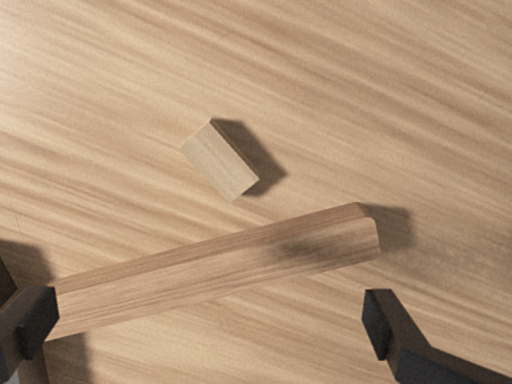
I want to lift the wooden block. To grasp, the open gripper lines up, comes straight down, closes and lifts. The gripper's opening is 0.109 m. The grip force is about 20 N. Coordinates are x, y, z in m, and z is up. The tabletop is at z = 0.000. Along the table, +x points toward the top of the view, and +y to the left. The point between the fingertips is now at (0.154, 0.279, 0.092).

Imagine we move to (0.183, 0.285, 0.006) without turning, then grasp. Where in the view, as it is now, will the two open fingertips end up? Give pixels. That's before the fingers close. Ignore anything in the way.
(106, 158) and (312, 162)

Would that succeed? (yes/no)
yes

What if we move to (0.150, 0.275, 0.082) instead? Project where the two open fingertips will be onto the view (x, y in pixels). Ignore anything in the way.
(83, 294) and (366, 296)

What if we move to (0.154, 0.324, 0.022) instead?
(26, 222) and (240, 225)
